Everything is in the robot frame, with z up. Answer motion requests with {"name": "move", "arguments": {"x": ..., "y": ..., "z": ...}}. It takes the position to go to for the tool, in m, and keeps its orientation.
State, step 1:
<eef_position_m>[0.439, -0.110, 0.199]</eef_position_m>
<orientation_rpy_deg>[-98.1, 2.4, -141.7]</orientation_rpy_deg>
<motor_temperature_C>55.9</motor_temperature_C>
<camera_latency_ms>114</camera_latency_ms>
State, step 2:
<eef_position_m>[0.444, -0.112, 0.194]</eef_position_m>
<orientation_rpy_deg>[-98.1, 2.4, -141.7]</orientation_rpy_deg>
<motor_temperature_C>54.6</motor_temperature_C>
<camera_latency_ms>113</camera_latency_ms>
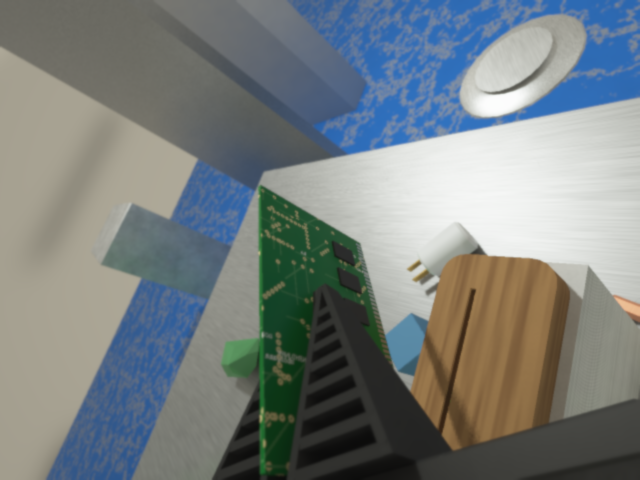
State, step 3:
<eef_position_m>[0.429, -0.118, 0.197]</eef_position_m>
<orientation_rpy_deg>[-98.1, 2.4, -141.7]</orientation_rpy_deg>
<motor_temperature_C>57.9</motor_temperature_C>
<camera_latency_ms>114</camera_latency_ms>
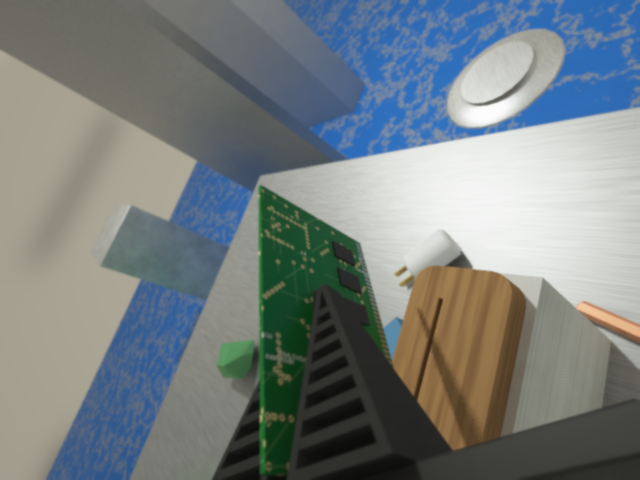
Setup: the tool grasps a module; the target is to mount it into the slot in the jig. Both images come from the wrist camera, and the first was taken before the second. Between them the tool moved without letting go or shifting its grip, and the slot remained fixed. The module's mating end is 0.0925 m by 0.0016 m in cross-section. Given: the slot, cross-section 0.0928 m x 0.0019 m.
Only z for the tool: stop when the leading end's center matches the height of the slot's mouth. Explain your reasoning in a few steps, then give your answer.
Now at [0.429, -0.118, 0.197]
Move by [0.000, 0.000, -0.031]
x: 0.429 + 0.000 = 0.429
y: -0.118 + 0.000 = -0.118
z: 0.197 - 0.031 = 0.166
=> {"name": "move", "arguments": {"x": 0.429, "y": -0.118, "z": 0.166}}

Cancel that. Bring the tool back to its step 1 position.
{"name": "move", "arguments": {"x": 0.439, "y": -0.110, "z": 0.199}}

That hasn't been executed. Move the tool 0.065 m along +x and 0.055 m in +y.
{"name": "move", "arguments": {"x": 0.494, "y": -0.063, "z": 0.197}}
